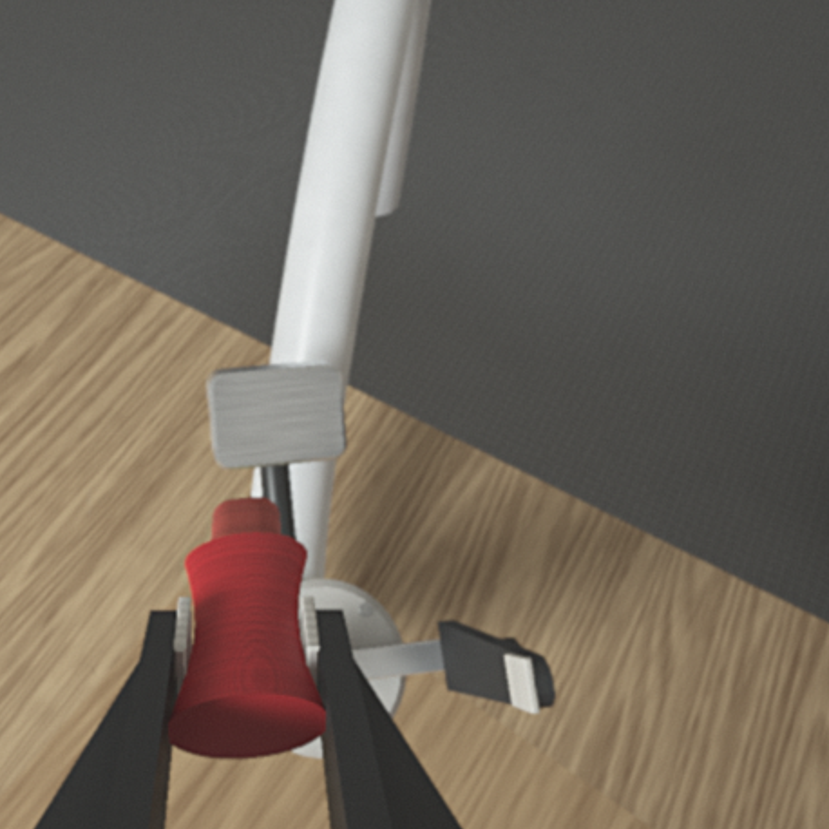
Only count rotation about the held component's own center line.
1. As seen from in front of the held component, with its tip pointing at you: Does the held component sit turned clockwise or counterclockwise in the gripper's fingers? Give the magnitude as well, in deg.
clockwise, 6 degrees
